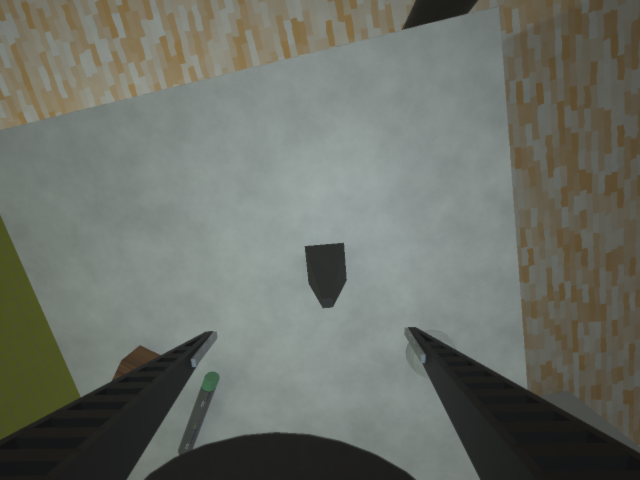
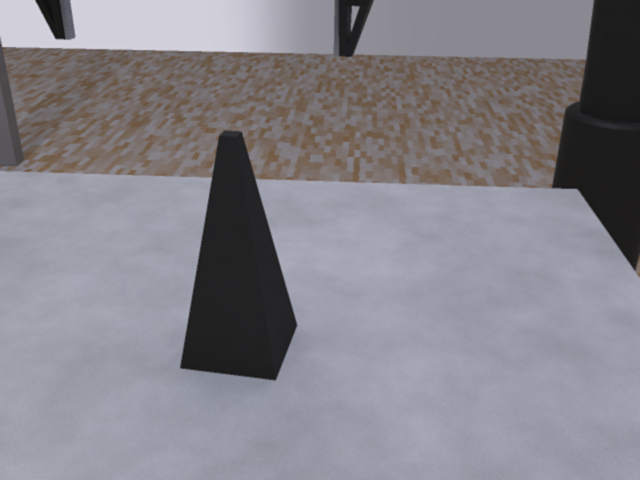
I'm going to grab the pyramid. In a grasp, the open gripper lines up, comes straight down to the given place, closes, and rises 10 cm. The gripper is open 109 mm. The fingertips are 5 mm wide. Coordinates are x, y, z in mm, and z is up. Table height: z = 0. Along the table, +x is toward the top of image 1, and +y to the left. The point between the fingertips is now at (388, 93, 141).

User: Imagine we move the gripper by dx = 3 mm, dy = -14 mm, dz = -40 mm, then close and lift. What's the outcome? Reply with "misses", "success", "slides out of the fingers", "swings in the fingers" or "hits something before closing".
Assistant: success

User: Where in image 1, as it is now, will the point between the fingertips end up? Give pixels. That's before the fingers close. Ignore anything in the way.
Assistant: (331, 299)

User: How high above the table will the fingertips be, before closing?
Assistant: 100 mm

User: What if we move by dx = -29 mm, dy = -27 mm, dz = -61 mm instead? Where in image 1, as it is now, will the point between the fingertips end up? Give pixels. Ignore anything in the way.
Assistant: (345, 325)

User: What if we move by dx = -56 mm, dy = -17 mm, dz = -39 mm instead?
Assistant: (334, 371)

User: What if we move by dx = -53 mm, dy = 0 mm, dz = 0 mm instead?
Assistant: (310, 410)
